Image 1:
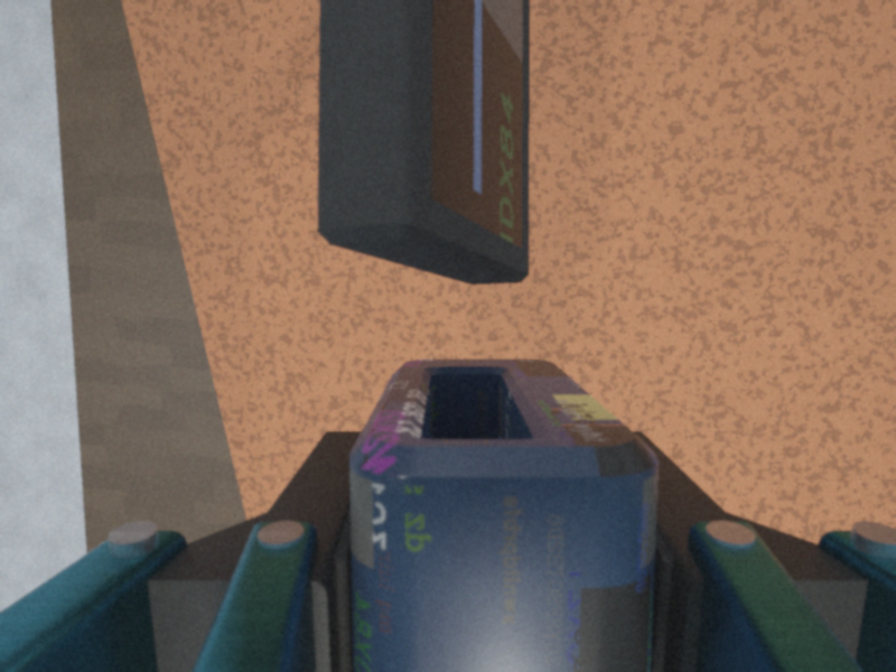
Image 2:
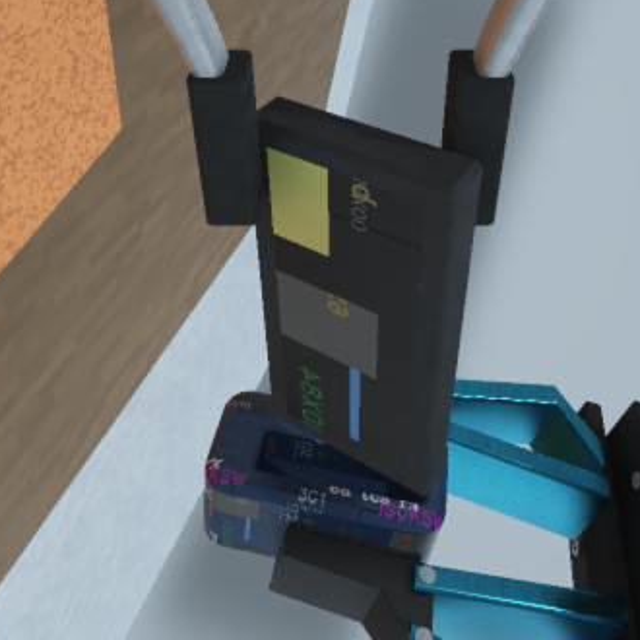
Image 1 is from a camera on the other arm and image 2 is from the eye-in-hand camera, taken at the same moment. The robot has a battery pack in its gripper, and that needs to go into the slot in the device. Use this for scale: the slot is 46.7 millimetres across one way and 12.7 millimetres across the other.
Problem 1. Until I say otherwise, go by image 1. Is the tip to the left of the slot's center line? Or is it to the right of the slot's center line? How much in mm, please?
left, 4 mm

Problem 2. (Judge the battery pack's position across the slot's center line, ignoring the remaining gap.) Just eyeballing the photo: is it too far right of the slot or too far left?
It's too far left.

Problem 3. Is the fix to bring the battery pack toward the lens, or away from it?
Away from the lens, 2 mm.

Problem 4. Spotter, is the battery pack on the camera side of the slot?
Yes

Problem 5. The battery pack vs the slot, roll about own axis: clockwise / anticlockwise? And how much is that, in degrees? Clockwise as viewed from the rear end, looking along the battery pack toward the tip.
clockwise, 23°

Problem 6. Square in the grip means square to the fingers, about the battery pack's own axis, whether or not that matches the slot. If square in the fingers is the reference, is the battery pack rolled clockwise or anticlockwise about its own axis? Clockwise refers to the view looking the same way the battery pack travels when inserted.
clockwise

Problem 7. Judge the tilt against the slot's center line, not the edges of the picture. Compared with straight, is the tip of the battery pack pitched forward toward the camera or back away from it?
The tip is pitched forward toward the camera.

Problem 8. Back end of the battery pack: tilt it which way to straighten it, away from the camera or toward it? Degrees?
Toward the camera, 8°

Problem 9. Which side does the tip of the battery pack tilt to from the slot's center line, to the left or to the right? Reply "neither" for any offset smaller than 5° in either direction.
neither
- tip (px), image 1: (445, 267)
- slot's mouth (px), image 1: (470, 392)
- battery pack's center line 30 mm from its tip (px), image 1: (446, 51)
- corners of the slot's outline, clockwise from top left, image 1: (430, 367), (501, 367), (539, 436), (418, 436)
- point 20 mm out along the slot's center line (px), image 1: (471, 251)
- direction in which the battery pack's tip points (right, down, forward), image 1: [0.00, 1.00, -0.03]
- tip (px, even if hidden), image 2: (355, 438)
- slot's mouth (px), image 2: (343, 464)
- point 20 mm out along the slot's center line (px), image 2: (352, 420)
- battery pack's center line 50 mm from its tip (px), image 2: (357, 298)
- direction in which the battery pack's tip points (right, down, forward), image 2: [0.00, 0.81, 0.58]
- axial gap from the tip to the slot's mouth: 18 mm
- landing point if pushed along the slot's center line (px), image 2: (347, 477)
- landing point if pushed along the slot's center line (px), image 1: (445, 395)

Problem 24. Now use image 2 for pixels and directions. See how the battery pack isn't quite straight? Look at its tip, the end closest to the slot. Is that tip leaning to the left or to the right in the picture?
Right

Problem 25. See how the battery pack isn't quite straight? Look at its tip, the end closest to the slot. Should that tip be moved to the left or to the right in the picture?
Left
